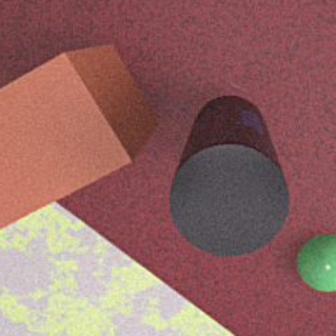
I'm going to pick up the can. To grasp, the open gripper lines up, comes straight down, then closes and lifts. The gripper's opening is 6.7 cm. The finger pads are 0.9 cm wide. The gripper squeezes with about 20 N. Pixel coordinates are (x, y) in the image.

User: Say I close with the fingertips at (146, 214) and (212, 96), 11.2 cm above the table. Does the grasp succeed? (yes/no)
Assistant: no
